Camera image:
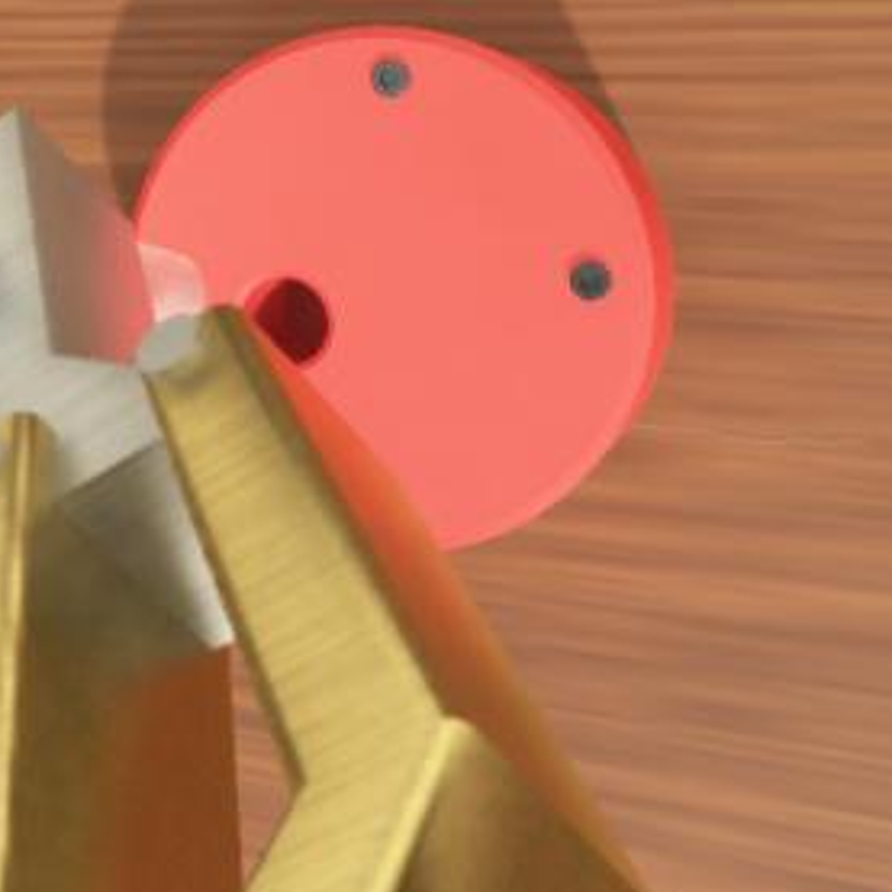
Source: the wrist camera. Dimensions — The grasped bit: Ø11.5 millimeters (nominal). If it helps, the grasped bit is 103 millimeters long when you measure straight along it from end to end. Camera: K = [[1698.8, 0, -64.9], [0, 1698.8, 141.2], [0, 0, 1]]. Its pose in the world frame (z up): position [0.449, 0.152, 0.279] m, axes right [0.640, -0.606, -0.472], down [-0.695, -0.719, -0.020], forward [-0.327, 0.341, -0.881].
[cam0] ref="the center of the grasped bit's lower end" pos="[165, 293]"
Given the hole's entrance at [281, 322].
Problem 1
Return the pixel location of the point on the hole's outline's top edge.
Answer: [271, 278]

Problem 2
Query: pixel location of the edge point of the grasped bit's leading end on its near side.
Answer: [198, 287]

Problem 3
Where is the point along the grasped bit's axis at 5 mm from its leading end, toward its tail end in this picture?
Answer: [156, 292]

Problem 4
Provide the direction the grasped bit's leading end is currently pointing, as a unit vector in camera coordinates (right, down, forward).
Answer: [0.35, 0.12, 0.93]

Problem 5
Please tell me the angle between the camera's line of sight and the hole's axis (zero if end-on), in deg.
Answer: 17°

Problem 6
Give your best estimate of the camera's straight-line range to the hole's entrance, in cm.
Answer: 26.0 cm

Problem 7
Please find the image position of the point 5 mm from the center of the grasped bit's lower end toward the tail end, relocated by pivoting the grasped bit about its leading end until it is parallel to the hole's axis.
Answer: [151, 296]

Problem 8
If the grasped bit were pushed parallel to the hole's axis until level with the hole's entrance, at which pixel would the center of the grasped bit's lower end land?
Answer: [237, 281]

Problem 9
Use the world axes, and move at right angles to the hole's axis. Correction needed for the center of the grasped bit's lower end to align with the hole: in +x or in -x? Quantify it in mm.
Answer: +x, 1 mm

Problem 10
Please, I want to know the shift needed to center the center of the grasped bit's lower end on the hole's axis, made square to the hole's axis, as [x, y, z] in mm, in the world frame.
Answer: [1.0, -9.0, 0.0]

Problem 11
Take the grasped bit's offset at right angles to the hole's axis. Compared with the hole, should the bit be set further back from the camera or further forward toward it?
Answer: Further forward

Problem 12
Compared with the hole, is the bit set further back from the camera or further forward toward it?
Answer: Further back

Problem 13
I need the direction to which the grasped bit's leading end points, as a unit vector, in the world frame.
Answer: [-0.17, 0.02, -0.99]

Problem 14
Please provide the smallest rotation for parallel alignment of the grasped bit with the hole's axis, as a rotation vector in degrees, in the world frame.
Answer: [-1, -10, 0]

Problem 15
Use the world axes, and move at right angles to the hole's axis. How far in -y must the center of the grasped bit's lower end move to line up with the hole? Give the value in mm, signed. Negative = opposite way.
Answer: 9
